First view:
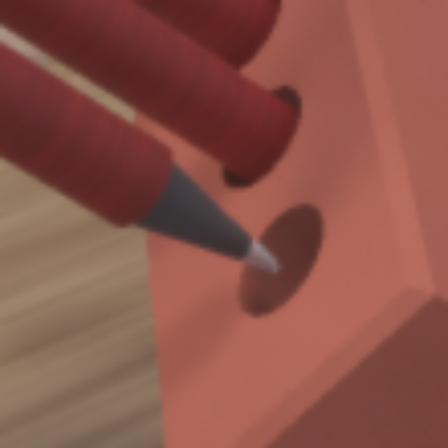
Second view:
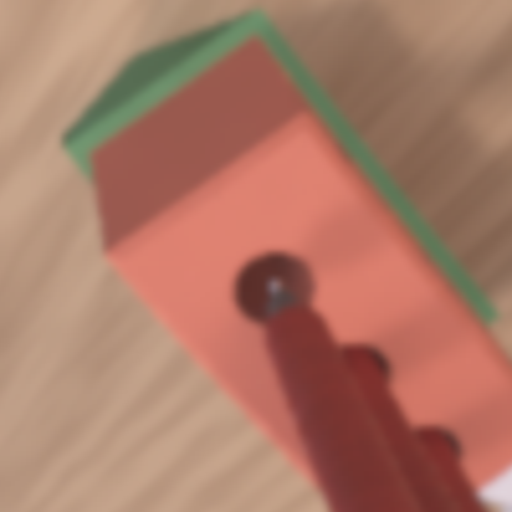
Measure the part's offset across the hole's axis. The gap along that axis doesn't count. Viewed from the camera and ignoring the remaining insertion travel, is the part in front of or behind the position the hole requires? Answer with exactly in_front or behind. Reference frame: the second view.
in_front
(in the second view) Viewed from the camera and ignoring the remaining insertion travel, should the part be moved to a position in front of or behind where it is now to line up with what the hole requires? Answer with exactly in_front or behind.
behind
